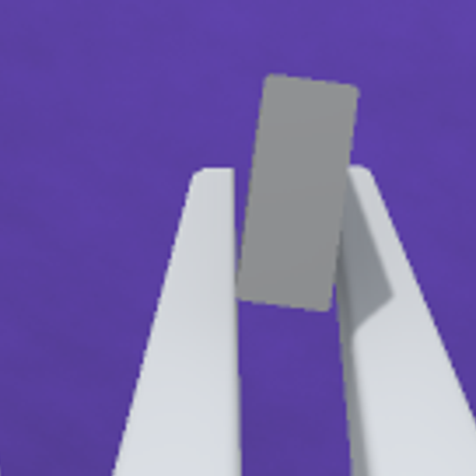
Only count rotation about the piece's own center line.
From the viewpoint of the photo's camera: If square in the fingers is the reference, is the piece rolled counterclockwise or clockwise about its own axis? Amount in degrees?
clockwise, 9°
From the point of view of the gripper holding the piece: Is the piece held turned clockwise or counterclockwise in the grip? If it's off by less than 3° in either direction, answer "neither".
clockwise
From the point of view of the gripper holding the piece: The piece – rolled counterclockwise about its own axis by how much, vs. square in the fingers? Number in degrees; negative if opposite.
-9
